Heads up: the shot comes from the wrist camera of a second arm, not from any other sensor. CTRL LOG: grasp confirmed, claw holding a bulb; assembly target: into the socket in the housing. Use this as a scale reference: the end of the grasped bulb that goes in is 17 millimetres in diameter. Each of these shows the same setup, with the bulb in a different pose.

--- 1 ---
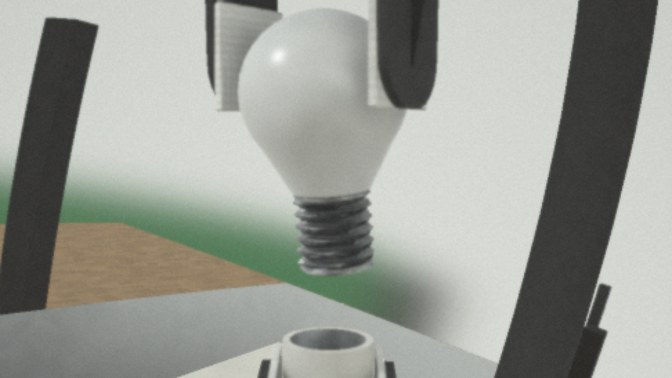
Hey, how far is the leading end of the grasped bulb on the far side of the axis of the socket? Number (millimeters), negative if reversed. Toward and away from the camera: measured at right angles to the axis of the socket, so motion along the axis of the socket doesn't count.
-1.2
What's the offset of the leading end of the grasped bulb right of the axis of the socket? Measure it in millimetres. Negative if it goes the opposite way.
1.9
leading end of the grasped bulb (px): (337,265)
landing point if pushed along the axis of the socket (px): (336,340)
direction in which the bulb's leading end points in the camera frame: [0.08, 0.91, 0.41]

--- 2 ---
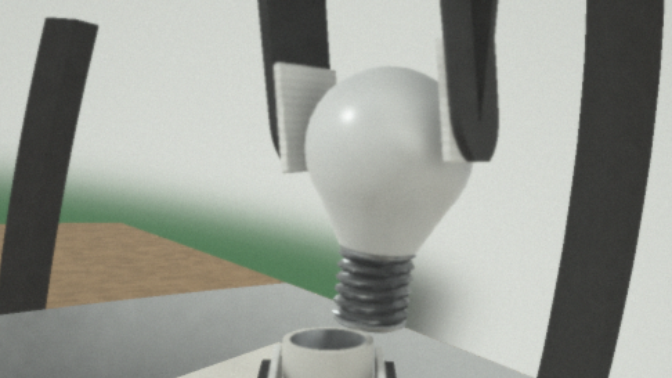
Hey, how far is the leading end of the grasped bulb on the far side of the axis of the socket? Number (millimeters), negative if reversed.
-2.4
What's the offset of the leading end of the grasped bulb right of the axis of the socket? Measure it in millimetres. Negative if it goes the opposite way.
9.2
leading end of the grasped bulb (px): (369,320)
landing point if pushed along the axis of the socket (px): (368,342)
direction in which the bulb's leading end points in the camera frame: [-0.10, 0.92, 0.38]
